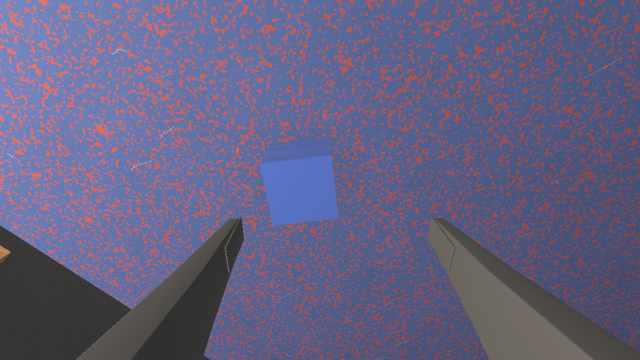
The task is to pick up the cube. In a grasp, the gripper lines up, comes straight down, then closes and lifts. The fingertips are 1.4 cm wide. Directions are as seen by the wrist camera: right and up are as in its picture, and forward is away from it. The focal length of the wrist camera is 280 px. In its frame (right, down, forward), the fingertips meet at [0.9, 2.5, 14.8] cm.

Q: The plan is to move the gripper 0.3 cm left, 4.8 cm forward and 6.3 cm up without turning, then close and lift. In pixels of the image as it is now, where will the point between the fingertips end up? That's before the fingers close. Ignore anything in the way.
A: [328, 126]

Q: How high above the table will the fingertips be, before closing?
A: 3.1 cm

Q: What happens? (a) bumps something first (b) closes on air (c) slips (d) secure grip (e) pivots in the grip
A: b

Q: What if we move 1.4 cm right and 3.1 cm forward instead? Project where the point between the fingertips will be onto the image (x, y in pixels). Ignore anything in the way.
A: [355, 220]

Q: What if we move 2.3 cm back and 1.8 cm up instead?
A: [339, 195]
